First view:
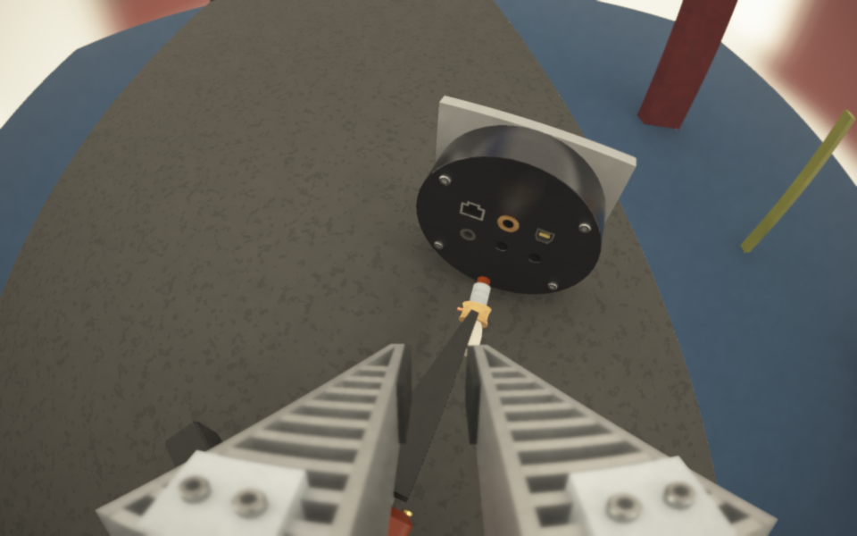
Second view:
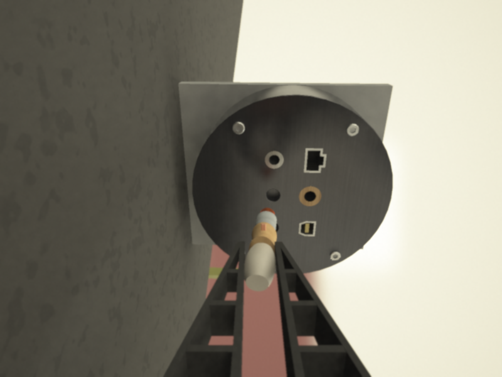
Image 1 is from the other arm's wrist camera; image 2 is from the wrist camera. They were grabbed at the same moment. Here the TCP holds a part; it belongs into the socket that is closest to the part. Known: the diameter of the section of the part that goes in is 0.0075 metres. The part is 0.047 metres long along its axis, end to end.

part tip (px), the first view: (483, 279)
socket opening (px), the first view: (501, 246)
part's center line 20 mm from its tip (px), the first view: (476, 309)
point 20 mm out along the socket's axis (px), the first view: (492, 270)
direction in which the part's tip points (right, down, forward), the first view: [0.28, -0.83, 0.49]
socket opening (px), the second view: (273, 195)
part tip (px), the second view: (267, 213)
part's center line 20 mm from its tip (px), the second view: (263, 238)
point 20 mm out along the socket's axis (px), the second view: (273, 212)
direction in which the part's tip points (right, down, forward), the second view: [0.13, -0.53, 0.84]
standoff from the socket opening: 26 mm
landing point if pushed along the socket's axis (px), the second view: (267, 191)
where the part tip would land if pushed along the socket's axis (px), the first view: (496, 247)
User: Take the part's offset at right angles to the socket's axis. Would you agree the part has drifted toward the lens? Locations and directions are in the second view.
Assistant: Yes
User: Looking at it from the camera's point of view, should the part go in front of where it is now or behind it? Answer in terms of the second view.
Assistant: behind
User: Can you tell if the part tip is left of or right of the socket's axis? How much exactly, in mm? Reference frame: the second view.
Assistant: 3 mm left
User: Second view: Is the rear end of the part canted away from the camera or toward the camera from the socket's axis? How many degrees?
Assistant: 6.0° away
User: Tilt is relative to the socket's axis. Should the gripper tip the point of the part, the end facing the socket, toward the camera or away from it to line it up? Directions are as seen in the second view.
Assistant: Away from it
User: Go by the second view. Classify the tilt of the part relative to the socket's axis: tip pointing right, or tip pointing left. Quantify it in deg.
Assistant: 4.7° right
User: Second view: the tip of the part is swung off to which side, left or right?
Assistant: right
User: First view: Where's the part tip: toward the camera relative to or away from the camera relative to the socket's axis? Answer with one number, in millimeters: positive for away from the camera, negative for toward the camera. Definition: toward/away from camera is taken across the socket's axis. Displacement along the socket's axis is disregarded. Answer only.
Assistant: 3
